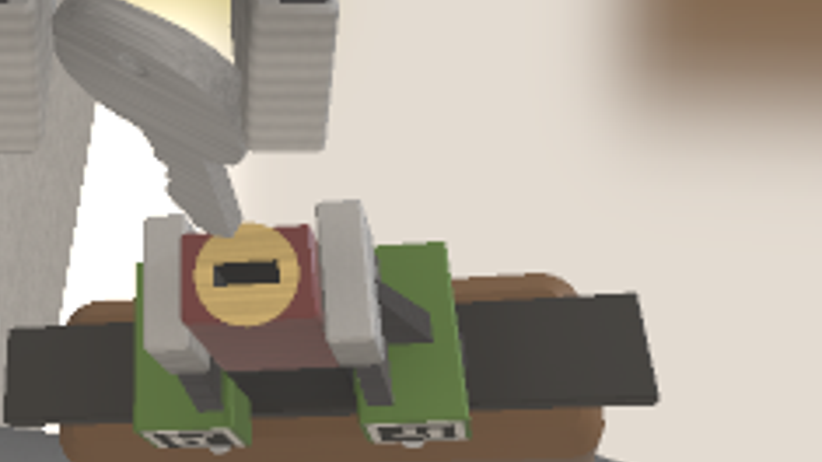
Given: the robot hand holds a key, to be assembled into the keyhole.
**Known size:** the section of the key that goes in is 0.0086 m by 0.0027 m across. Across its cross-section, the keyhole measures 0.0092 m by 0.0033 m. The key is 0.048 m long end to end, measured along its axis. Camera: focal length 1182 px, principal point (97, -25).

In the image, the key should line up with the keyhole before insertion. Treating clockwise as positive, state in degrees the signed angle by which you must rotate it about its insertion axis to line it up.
-32°

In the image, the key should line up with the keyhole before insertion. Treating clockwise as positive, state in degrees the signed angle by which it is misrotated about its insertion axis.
+32°

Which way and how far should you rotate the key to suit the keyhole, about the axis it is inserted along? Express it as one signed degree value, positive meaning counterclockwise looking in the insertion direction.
+32°

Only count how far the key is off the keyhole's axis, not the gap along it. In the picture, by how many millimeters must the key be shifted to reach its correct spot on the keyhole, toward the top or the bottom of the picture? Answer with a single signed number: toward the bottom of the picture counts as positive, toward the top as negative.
-1 mm

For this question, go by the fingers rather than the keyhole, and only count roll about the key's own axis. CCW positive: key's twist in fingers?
-32°

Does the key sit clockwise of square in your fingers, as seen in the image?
Yes

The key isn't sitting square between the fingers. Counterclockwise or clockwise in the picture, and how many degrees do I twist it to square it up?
Counterclockwise, 32°

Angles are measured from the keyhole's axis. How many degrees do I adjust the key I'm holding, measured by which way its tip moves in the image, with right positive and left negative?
4°
